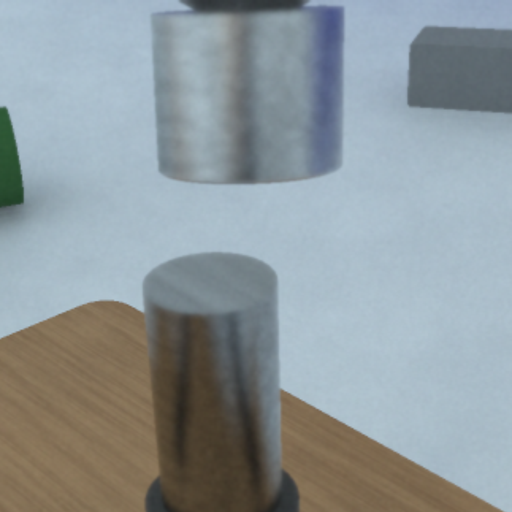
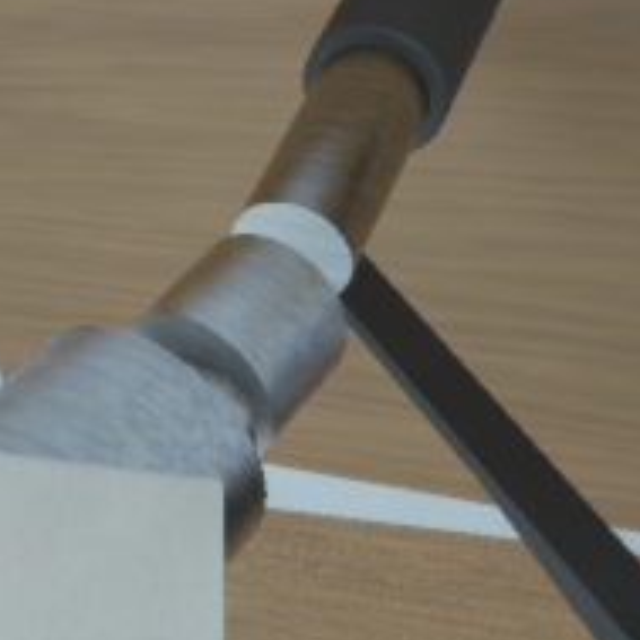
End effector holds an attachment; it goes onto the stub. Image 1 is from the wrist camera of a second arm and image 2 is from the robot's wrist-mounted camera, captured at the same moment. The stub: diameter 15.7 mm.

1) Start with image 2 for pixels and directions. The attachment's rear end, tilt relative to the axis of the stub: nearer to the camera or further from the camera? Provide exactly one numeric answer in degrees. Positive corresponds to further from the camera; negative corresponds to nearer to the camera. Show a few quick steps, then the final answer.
If it were straight, the attachment would be seen about 50° from end-on
It's seen about 47° from end-on
Its rear end leans 50 - 47 = 3° nearer to the camera, so its leading end points further from the camera
So: -3
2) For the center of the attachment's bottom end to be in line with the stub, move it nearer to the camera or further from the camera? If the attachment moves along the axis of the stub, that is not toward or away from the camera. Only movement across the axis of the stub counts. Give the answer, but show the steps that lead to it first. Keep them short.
Image 2: leading end at (271, 310), stub at (291, 253)
Image 1: leading end at (250, 168), stub at (209, 281)
Let g be the gap along the axis, d the offset away from image 2's camera, and s the offset to the right in image 2
s ≈ 1.0 mm
In image 2 it looks 6.5 mm out along the axis: 0.73 g + 0.68 d = 6.5
In image 1 it looks 5.1 mm across the axis (right is positive): -0.98 d + 0.18 s = 5.1
Solving: g = 13.6 mm, d = -5.0 mm
So: further
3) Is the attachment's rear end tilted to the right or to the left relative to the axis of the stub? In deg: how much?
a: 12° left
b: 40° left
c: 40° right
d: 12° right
a
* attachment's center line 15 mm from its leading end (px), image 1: (247, 22)
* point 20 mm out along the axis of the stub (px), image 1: (200, 111)
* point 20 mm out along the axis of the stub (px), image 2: (230, 371)
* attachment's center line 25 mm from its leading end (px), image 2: (148, 441)
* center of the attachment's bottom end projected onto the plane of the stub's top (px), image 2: (312, 231)
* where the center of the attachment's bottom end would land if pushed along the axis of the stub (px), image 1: (253, 279)
